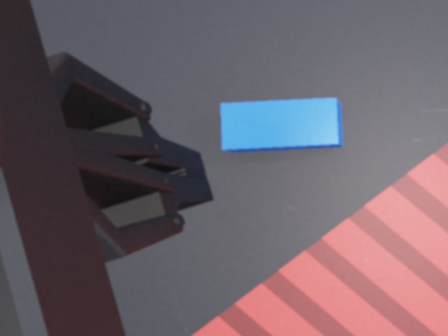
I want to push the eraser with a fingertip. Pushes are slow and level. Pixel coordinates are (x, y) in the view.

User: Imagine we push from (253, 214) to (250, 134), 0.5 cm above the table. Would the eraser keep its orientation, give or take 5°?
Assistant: No.
